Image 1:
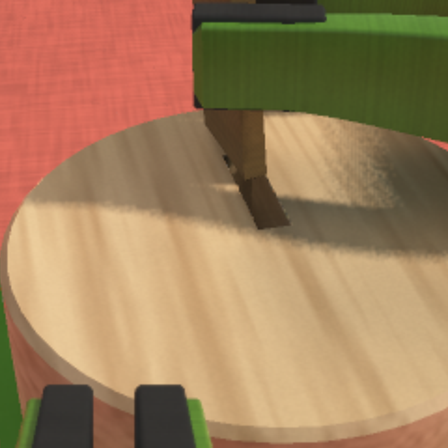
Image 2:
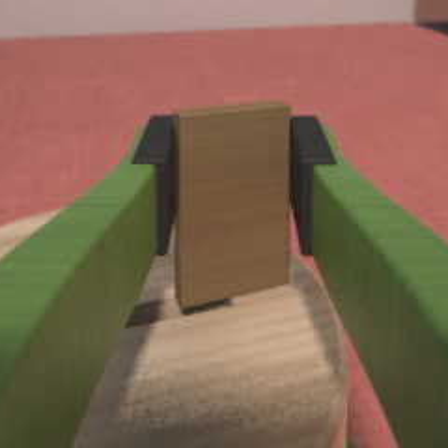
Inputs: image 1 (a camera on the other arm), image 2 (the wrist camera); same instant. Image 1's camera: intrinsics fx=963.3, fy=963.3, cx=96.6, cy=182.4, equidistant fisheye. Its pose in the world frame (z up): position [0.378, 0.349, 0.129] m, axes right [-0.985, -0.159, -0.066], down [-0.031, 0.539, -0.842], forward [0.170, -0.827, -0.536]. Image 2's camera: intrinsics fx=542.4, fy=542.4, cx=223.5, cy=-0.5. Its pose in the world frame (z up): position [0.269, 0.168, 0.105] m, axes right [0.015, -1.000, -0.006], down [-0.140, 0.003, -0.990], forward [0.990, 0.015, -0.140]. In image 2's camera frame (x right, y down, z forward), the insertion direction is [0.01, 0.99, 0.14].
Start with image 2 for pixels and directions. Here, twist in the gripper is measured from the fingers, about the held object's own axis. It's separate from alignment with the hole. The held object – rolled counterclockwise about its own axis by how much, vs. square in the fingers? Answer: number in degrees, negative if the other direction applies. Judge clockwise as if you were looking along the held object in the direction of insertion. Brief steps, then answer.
Across its bottom, its midline runs from x=177, y=303 to x=284, y=278
Square in the fingers, that would run from x=175, y=289 to x=290, y=291
So it's rolled about 22° counterclockwise
Answer: +22
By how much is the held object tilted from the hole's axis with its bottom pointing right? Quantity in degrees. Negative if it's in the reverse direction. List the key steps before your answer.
Bottom at x=233, y=290
30 mm back along its center line: x=233, y=163
If it were straight, that would be at x=232, y=167
The difference has a component of 1.4 px right
At about 4.43 px/mm, that's 1.4 / 4.43 = 0.3 mm
Its back end leans asin(0.3 / 30) = 1° that way, so its bottom points left
Answer: -1
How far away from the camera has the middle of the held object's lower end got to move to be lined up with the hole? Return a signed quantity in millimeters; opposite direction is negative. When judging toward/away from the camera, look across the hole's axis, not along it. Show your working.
Image 2: bottom at x=233, y=290, hole at x=168, y=308
Image 1: bottom at x=234, y=148, hole at x=255, y=188
Let g be the gap along the axis, d the offset away from image 2's camera, and s the offset to the right in image 2
s ≈ 14.6 mm
In image 2 it looks 2.4 mm out along the axis: 0.79 g + 0.61 d - 0.04 s = 2.4
In image 1 it looks -4.8 mm across the axis (right is positive): -1.0 d - 0.06 s = -4.8
Solving: g = 0.7 mm, d = 3.9 mm
Answer: -3.9
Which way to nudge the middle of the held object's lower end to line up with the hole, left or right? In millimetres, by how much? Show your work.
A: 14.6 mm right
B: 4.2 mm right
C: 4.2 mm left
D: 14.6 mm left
Bottom at x=233, y=290, hole at x=168, y=308
Gap along the axis ≈ 0.8 mm
Pushed straight in, it lands at x=233, y=293
Its miss has a component of 64.6 px right
Scale that way ≈ 4.41 px/mm
Offset = 64.6 / 4.41 = 14.6 mm
Answer: D
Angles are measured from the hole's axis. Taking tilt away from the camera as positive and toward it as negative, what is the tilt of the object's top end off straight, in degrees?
+4°
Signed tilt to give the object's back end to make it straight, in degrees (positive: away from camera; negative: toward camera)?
-4°
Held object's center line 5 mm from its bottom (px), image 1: x=232, y=128
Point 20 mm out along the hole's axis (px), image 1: x=257, y=102
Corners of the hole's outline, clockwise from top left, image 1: x=223, y=155, x=252, y=152, x=291, y=224, x=258, y=229
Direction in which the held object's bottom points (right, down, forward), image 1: [0.14, 0.84, 0.52]
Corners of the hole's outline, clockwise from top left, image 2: x=102, y=310, x=225, y=286, x=233, y=305, x=105, y=332
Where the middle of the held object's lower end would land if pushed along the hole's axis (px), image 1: x=234, y=151
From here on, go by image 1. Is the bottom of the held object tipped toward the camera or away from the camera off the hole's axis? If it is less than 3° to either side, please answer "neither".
neither
